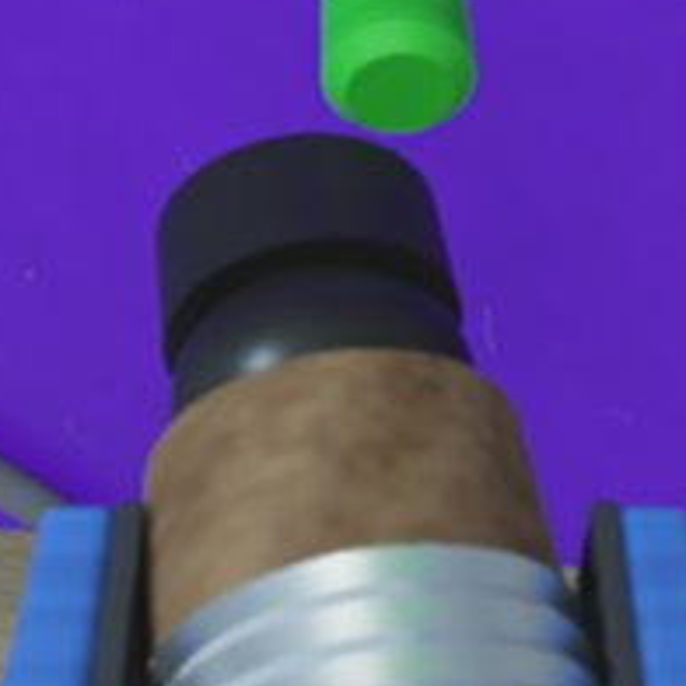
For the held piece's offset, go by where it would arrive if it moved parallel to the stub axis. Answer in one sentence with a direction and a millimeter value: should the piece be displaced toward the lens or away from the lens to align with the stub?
It should be displaced 11.2 mm toward the lens.

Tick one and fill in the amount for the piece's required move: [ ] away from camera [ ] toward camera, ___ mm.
Toward camera, 11.2 mm

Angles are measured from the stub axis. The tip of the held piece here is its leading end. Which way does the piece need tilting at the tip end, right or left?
Right

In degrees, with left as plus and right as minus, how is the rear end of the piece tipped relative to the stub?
-7.4°

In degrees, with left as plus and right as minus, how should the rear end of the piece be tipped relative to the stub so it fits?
+7.4°

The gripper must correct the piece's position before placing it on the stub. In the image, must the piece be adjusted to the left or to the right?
To the right

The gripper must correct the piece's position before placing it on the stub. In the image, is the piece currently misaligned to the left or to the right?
To the left

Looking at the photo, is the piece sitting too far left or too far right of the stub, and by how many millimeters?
Too far left, 9.5 mm
